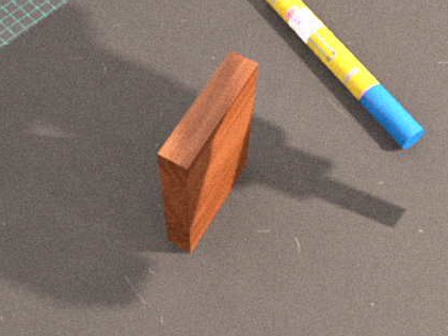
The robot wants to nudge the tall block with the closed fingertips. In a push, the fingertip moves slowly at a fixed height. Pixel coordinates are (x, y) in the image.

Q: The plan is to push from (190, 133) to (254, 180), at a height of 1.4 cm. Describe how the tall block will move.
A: It slides, and turns clockwise by about 45° (seen from above).
